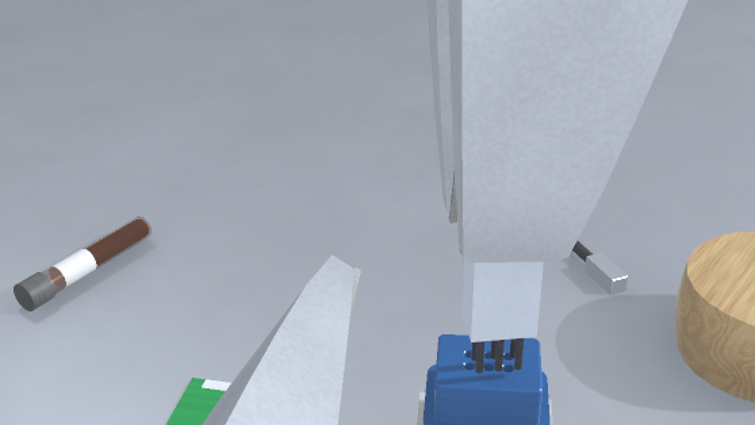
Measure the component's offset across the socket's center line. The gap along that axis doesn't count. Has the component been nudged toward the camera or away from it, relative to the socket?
Toward it
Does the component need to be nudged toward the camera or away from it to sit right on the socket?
Away from it
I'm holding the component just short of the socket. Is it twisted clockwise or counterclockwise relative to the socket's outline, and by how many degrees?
Counterclockwise, 13 degrees.
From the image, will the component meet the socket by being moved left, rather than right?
Yes
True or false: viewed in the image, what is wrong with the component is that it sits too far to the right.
True
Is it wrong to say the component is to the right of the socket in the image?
No
